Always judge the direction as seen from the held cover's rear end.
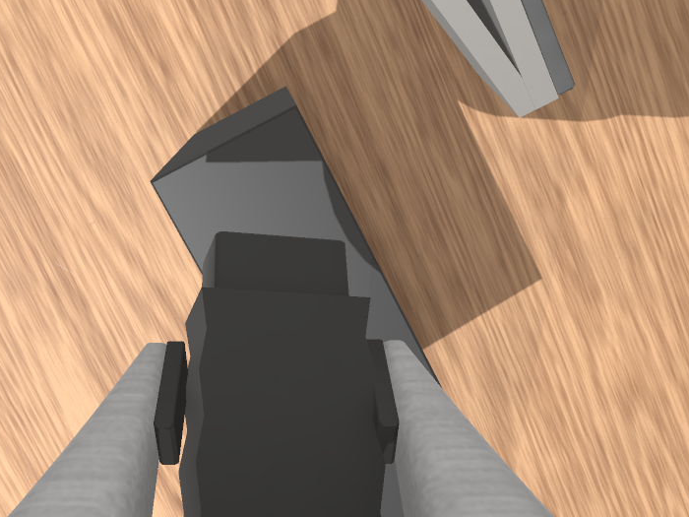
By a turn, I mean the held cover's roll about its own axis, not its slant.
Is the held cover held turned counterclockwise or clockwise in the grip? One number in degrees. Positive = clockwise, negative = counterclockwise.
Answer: 13.7

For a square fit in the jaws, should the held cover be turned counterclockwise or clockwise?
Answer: Counterclockwise
